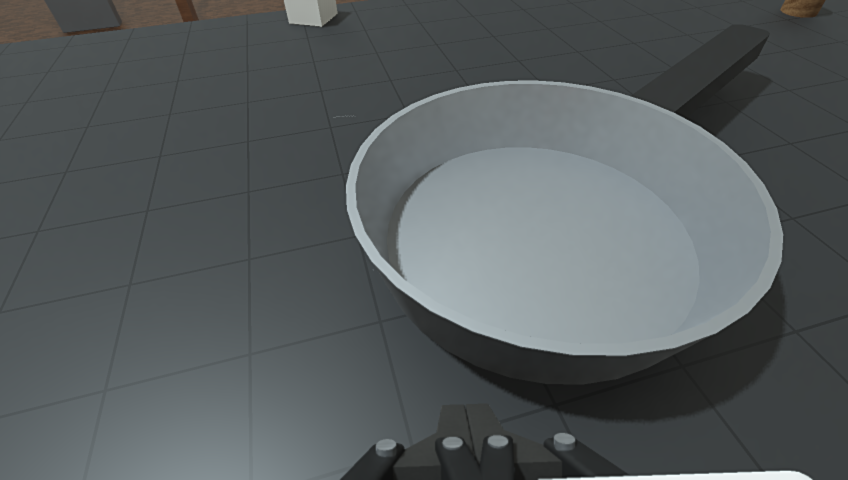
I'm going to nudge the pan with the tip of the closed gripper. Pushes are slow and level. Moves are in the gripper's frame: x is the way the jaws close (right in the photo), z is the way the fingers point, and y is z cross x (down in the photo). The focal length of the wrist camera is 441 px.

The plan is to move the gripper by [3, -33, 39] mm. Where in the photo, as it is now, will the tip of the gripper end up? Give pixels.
[462, 280]

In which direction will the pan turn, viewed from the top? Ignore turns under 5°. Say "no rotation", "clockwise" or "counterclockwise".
clockwise

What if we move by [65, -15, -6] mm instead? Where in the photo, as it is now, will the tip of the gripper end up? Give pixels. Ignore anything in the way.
[710, 371]

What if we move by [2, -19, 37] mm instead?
[458, 318]

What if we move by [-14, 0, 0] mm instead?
[414, 424]
